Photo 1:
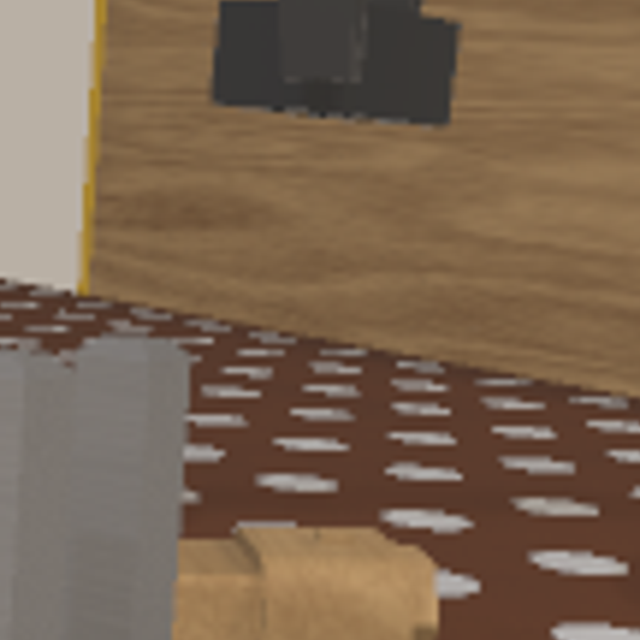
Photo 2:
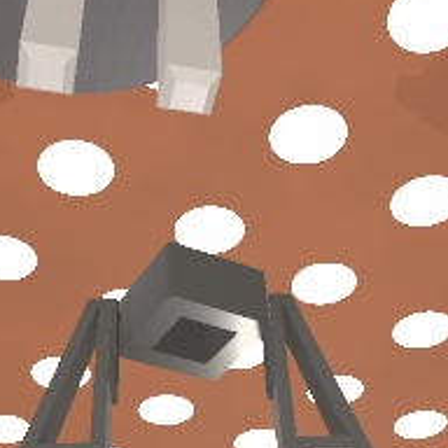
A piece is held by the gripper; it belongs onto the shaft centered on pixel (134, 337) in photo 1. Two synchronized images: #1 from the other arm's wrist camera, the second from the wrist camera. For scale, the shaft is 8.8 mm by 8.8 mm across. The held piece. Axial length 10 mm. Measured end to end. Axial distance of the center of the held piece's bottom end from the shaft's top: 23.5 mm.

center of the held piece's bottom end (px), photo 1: [327, 116]
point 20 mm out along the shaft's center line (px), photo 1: [147, 141]
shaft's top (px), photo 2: [189, 97]
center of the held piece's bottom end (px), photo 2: [191, 286]
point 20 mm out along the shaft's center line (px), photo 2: [191, 185]
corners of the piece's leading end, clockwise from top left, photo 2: [168, 238], [267, 270], [211, 327], [117, 301]
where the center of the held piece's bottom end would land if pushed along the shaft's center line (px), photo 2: [188, 180]
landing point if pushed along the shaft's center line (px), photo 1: [309, 355]
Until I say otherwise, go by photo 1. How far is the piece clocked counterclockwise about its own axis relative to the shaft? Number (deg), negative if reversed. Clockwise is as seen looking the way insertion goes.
-18
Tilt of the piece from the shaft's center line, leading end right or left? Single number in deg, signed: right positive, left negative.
-2
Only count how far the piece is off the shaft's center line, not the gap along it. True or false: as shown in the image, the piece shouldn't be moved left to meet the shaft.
False
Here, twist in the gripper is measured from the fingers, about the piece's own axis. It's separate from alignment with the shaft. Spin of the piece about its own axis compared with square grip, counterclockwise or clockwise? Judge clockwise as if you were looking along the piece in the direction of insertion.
clockwise
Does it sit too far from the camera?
No.
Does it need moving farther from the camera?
Yes.
